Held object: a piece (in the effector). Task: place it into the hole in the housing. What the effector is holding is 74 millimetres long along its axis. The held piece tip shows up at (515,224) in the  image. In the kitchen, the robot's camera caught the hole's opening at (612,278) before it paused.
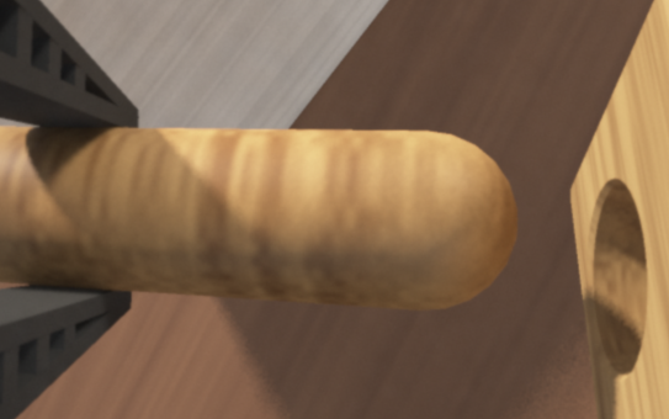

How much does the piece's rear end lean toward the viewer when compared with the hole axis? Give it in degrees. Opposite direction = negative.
-2

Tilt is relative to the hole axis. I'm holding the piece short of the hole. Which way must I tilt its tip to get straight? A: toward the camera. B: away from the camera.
B
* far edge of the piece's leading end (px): (513,224)
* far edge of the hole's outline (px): (587,274)

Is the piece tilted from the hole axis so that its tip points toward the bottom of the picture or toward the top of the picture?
down

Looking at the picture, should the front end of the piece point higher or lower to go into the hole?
higher
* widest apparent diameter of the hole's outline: 190 px
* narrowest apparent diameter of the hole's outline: 57 px
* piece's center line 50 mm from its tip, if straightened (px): (139,219)

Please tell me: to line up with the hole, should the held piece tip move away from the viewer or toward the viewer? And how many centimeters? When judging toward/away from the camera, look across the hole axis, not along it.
0.0 cm
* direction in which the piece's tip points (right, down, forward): [0.97, 0.04, -0.23]
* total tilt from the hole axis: 3 deg
